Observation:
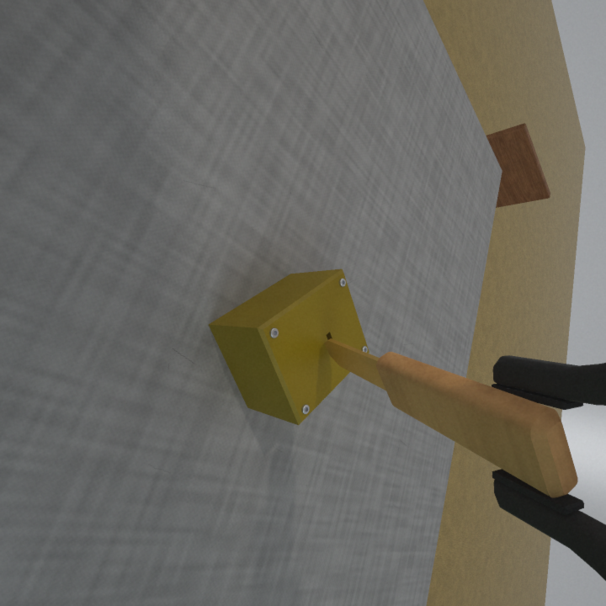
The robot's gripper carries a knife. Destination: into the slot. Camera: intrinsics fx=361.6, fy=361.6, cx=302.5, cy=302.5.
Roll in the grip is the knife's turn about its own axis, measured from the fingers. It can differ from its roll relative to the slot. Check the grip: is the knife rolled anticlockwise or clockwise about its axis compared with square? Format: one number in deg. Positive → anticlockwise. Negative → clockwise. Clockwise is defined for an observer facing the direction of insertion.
28
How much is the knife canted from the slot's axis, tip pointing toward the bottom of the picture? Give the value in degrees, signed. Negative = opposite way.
-9
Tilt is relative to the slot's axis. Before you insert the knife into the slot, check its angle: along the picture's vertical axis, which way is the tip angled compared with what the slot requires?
Up
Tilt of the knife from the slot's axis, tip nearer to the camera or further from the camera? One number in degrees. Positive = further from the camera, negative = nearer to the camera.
21
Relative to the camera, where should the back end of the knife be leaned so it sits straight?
Away from the camera
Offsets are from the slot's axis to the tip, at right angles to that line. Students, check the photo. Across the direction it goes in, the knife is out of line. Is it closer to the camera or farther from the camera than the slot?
Closer
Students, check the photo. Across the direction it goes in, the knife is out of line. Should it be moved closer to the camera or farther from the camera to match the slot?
Farther
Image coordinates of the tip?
(327, 348)
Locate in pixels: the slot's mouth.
(332, 346)
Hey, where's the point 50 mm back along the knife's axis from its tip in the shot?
(388, 377)
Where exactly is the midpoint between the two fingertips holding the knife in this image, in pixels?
(499, 429)
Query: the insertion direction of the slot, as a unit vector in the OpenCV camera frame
[-0.70, 0.01, 0.72]
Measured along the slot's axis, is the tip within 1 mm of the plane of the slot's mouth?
Yes
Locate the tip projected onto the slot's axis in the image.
(334, 347)
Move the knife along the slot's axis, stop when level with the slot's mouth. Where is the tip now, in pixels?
(326, 348)
